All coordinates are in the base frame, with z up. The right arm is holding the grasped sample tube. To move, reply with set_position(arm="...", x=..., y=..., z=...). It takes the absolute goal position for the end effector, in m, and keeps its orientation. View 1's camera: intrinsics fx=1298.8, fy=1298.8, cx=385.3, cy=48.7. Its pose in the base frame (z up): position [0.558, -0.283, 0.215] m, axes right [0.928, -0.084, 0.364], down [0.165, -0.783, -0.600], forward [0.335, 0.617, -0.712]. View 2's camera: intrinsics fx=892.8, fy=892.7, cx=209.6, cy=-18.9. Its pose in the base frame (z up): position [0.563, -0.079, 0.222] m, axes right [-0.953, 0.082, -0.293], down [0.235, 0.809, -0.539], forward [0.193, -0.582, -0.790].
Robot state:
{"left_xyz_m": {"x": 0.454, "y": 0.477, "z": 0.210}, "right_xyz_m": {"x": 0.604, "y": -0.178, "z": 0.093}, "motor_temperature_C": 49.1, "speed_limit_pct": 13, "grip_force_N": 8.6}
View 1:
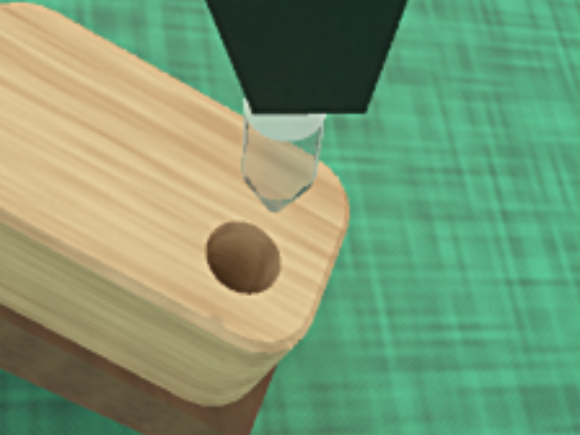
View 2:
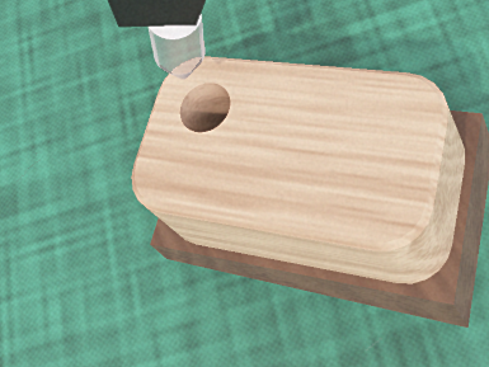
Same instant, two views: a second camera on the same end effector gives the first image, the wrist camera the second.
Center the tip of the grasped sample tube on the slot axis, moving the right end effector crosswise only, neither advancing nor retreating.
set_position(arm="right", x=0.605, y=-0.178, z=0.093)
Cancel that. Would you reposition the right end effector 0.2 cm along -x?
set_position(arm="right", x=0.602, y=-0.178, z=0.093)
